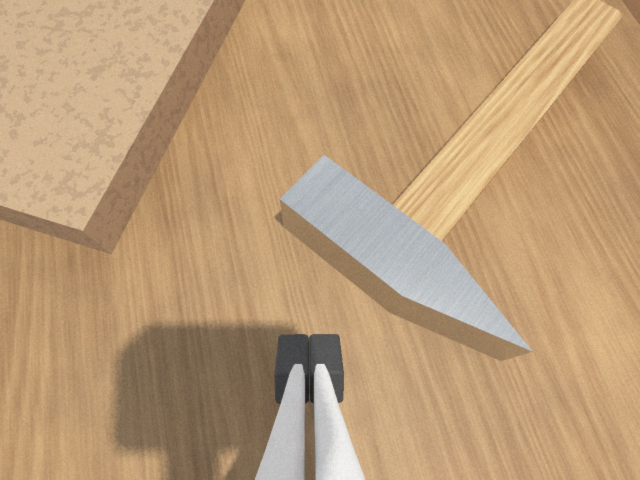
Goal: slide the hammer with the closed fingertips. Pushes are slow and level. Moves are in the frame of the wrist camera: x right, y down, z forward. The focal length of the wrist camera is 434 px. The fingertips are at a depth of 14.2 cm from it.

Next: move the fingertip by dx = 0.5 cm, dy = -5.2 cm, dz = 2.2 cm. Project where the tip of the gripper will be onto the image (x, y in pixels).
(322, 195)

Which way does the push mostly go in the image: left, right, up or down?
up

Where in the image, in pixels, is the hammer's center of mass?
(395, 237)

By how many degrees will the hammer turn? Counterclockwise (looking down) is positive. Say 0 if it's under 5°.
-23

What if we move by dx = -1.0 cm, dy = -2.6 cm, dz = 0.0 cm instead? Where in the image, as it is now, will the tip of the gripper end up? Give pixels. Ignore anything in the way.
(278, 268)
